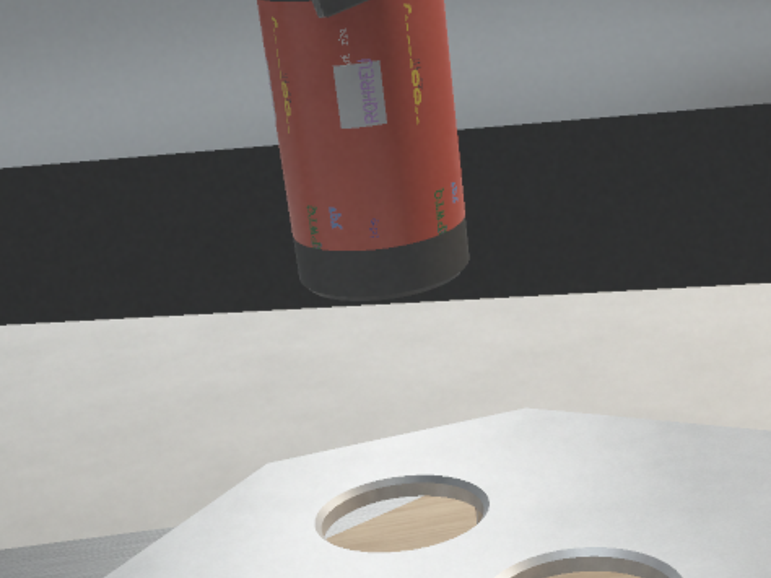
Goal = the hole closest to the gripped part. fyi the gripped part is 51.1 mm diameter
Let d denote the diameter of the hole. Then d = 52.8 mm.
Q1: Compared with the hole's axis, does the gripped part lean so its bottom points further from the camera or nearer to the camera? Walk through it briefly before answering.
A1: If it were straight, the gripped part would be seen about 74° from end-on
It's seen about 72° from end-on
Its rear end leans 74 - 72 = 2° nearer to the camera, so its bottom points further from the camera
Answer: Further
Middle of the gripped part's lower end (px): (385, 273)
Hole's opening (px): (401, 511)
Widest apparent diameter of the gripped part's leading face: 156 px
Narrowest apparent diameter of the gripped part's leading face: 50 px
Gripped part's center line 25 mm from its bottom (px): (374, 191)
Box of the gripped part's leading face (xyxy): [307, 247, 463, 301]
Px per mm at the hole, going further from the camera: 1.3
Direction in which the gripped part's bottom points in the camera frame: [0.12, 0.89, 0.45]
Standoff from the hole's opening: 78.7 mm
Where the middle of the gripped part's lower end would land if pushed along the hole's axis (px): (416, 509)
